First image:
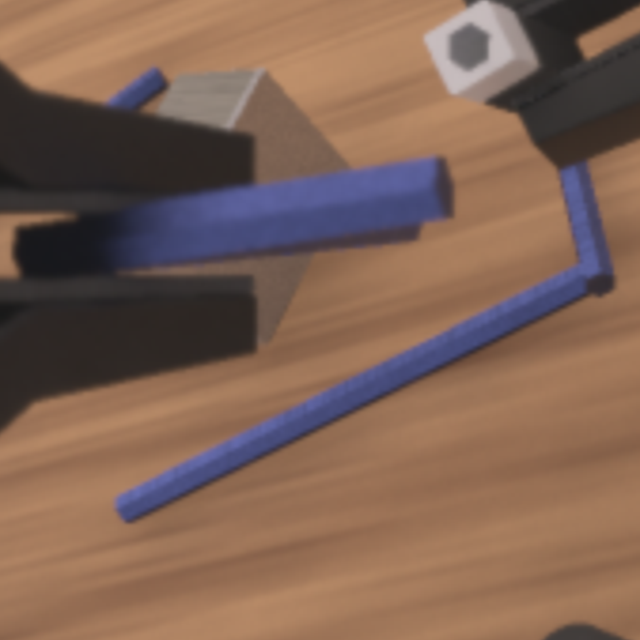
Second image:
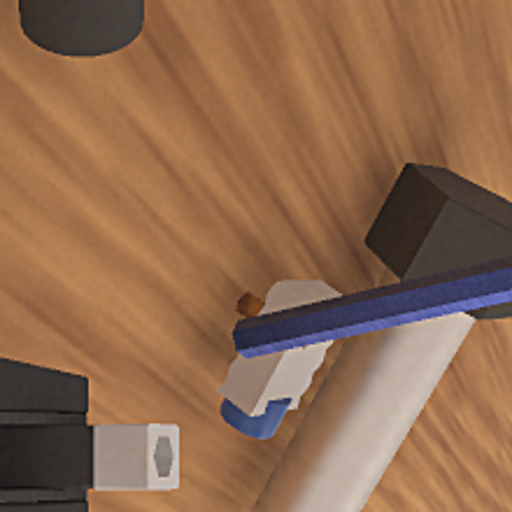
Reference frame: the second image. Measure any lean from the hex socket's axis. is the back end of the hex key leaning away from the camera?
no
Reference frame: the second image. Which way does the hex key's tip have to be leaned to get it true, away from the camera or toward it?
Toward
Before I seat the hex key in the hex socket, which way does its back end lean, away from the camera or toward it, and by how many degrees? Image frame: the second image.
Toward the camera, by 4 degrees.
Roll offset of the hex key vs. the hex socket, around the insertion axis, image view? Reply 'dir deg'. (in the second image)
cw 20
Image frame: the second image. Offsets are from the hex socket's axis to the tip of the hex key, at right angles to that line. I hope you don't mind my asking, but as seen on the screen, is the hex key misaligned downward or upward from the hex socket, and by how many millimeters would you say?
Upward, 12 mm
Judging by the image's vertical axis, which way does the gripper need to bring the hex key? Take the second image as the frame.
Down
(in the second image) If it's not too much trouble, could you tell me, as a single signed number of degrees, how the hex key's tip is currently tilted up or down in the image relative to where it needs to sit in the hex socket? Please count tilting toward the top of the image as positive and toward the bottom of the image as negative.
-9°
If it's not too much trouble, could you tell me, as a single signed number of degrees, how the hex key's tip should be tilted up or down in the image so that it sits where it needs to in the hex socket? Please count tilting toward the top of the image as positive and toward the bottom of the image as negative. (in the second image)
+9°
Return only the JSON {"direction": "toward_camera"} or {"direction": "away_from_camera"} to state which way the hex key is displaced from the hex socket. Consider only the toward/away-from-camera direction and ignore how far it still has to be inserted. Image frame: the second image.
{"direction": "away_from_camera"}
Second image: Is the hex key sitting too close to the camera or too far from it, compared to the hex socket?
Too far
